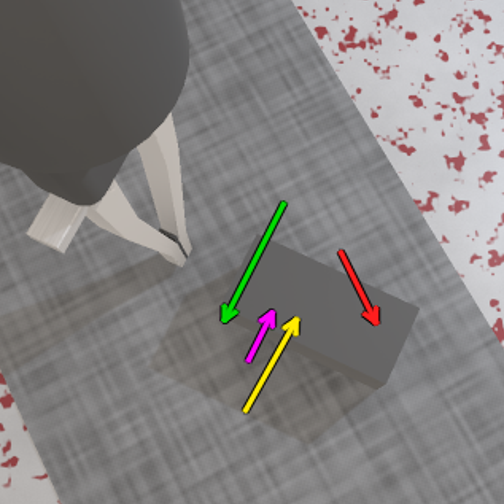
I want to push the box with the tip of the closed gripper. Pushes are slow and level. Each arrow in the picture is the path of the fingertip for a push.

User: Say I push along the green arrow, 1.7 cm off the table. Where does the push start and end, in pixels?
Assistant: From (283, 203) to (224, 320)

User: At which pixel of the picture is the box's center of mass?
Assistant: (318, 314)

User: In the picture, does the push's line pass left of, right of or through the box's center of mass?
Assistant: Left of it

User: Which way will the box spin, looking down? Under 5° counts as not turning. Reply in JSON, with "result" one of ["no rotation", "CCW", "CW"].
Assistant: {"result": "CCW"}
